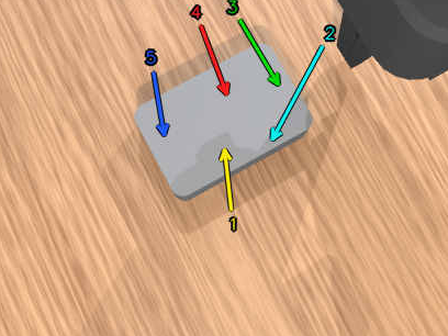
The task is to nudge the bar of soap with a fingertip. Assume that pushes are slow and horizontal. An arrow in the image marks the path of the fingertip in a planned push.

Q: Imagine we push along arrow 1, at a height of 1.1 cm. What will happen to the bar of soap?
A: It slides along with almost no turn.
